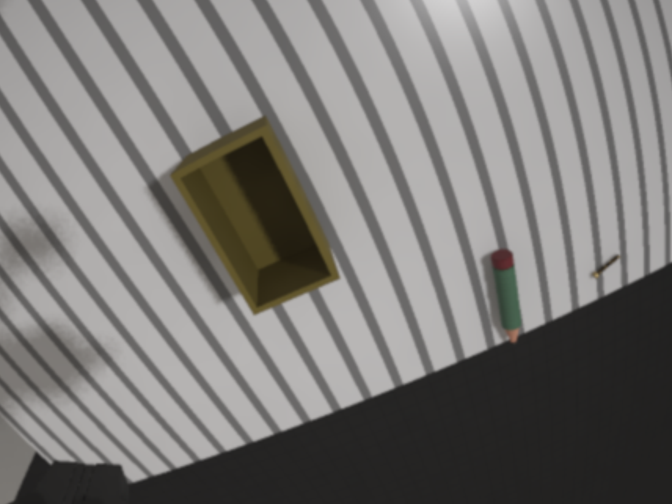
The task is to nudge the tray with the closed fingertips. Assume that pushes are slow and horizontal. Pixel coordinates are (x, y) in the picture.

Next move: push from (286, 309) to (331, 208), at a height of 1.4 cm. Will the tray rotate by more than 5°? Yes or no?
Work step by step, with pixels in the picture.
In the picture, it goes mostly up.
The center of mass is at (259, 209). Projected to the push's height, it's at (260, 204).
The push's line passes right of the center of mass.
Pushing up, right of the center of mass, turns it counterclockwise.
Answer: Yes
